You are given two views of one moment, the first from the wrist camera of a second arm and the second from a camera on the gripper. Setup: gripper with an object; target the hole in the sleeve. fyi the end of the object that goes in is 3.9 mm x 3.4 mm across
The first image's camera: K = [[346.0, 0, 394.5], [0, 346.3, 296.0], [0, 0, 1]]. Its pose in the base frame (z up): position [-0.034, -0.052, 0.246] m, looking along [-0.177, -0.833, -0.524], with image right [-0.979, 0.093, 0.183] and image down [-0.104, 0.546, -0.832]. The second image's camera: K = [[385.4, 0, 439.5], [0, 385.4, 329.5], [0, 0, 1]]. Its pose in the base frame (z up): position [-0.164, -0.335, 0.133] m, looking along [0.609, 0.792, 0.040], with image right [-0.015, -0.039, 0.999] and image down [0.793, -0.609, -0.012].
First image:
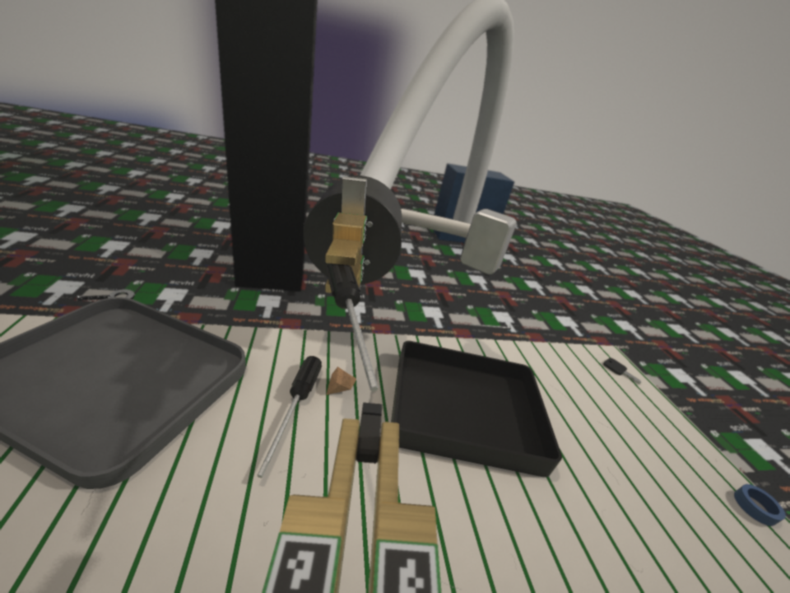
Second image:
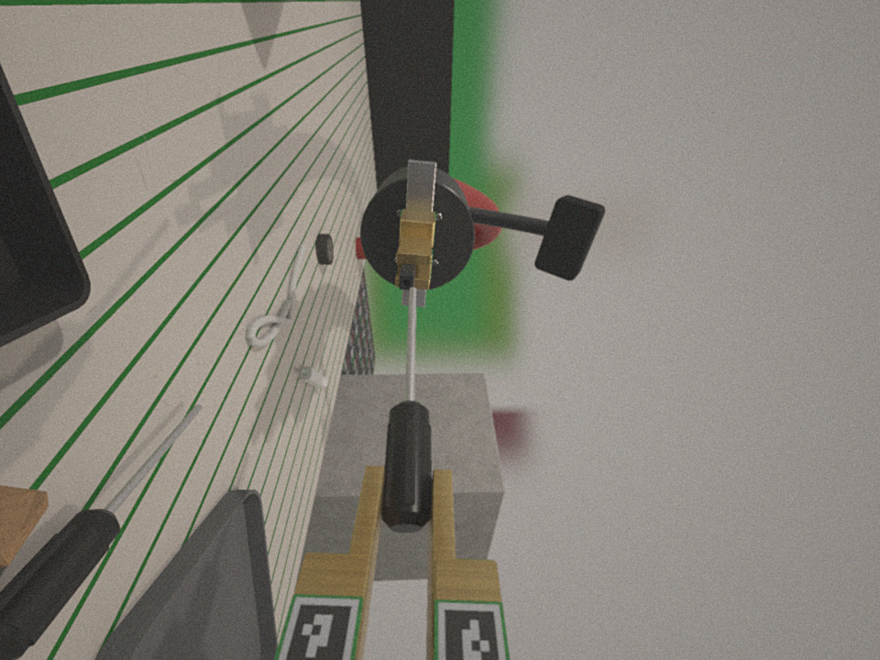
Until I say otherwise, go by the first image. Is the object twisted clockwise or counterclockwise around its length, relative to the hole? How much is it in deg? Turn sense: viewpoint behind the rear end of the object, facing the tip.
Hard to tell from this view: somewhere between 17.0° clockwise and 16.0° counterclockwise. A closer look or another angle would help.
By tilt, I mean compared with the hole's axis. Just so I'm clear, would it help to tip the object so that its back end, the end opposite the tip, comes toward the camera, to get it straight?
No
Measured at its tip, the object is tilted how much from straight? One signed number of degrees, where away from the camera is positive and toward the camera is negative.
+2.9°
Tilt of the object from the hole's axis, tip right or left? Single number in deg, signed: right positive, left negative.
17.3
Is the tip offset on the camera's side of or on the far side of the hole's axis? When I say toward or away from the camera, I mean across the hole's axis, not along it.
Camera's side
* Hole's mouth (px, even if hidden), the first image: (372, 408)
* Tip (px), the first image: (374, 389)
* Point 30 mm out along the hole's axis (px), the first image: (376, 363)
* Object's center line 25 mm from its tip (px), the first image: (363, 351)
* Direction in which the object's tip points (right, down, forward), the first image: [0.27, 0.55, -0.79]
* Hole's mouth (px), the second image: (406, 283)
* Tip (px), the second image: (412, 289)
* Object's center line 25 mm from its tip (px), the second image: (411, 324)
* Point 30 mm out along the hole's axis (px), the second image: (402, 308)
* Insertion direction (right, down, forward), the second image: [-0.01, -0.51, 0.86]
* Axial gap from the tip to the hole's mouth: 8 mm
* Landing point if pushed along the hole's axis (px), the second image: (413, 283)
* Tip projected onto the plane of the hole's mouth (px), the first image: (373, 402)
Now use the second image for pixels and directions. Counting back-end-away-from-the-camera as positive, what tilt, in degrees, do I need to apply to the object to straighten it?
-17.1 degrees
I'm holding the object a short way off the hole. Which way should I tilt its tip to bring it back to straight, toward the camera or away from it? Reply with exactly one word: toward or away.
away
